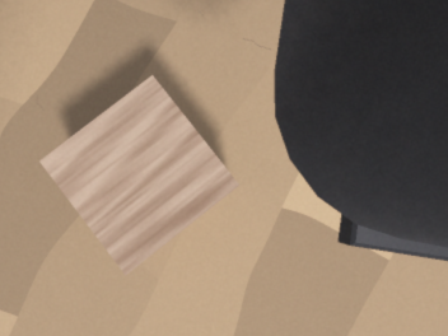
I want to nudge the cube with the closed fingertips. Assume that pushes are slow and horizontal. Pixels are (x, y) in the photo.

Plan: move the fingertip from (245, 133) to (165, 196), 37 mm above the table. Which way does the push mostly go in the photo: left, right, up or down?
left

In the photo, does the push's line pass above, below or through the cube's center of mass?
Below it

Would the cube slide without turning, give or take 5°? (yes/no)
no
